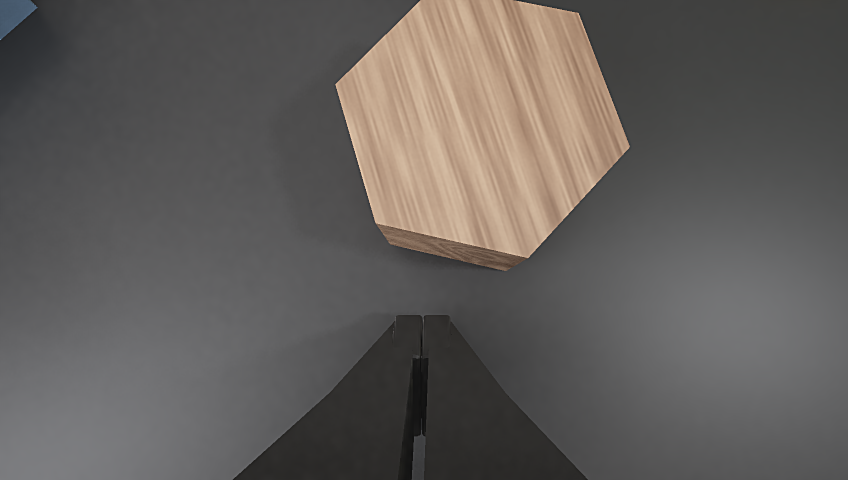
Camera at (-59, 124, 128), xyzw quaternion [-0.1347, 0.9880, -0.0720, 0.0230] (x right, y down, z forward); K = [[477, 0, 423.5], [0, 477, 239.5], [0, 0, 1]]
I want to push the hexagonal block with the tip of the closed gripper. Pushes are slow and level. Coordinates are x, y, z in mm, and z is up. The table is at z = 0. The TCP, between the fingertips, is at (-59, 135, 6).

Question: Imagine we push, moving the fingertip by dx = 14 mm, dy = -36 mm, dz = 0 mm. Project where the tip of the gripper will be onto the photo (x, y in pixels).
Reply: (408, 200)

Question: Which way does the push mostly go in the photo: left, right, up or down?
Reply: up

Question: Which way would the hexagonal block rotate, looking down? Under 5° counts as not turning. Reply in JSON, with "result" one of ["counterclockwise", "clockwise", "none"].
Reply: {"result": "clockwise"}
